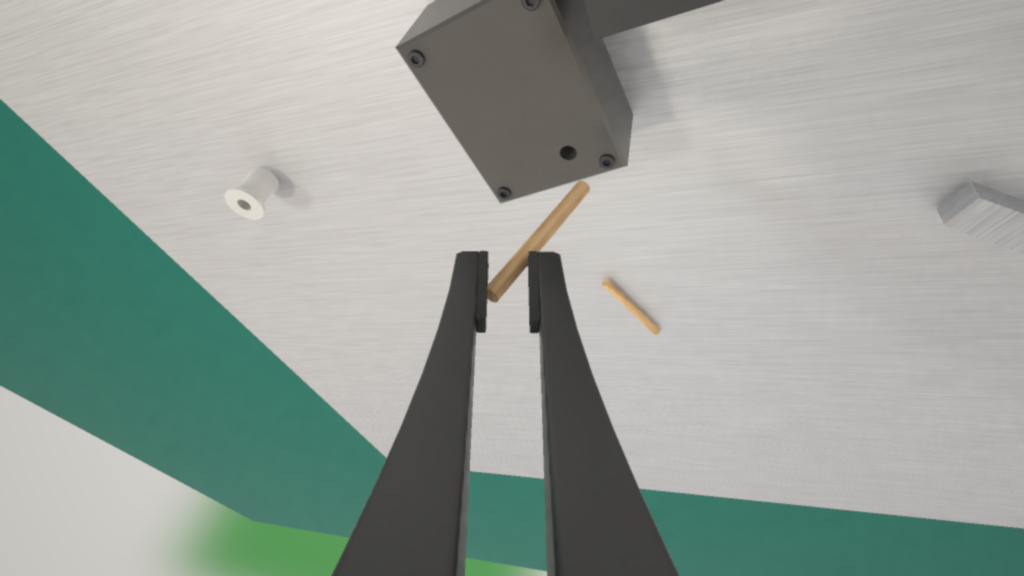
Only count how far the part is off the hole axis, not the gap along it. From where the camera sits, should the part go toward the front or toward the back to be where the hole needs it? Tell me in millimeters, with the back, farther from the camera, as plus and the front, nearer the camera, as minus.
+8 mm
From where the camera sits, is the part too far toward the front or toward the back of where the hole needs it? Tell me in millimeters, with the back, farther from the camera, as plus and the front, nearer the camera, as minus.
-8 mm
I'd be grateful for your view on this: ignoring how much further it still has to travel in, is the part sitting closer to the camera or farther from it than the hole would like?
closer
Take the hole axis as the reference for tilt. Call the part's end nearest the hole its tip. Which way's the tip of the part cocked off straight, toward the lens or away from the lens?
Toward
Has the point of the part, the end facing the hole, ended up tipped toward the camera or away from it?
Toward the camera
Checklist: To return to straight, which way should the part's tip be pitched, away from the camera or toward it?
The tip should be pitched 2° away from the camera.
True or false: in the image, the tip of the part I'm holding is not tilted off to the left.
True
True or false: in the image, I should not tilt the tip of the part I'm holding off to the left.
False
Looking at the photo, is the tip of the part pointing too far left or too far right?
It's pointing too far right.
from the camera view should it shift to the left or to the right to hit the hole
to the left
